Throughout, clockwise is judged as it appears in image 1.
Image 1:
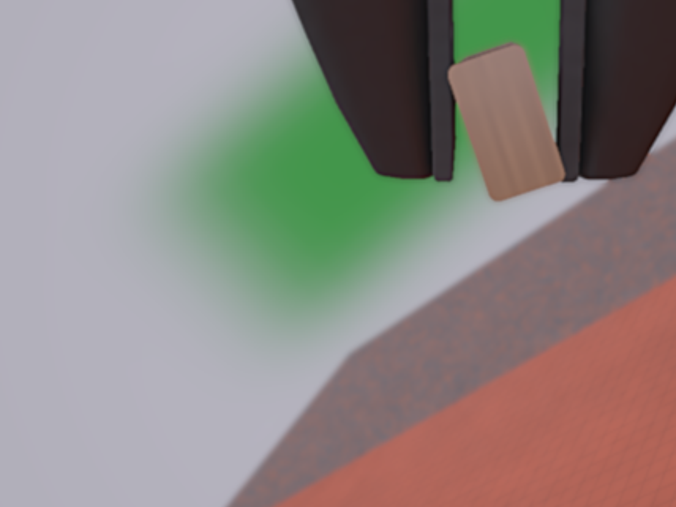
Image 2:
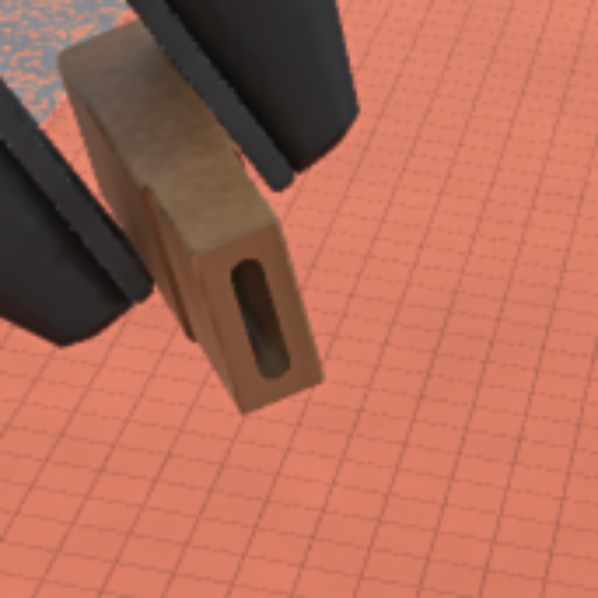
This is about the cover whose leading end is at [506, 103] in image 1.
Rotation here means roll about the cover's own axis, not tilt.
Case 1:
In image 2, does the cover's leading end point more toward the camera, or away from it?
Toward

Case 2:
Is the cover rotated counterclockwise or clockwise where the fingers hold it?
Counterclockwise
